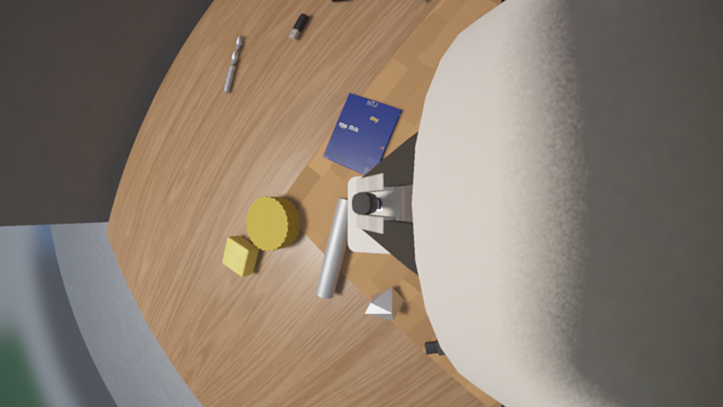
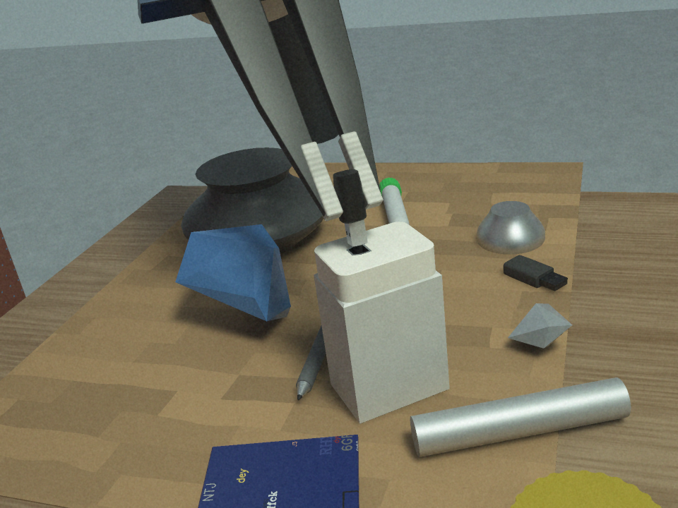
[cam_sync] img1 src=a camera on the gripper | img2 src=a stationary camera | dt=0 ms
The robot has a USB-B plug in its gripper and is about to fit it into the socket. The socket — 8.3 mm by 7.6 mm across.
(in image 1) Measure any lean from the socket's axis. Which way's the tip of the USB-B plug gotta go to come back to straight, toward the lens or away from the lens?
Toward
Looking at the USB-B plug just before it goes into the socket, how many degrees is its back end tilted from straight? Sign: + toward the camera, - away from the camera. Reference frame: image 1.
+7.3°
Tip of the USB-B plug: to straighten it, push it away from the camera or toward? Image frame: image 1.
Toward
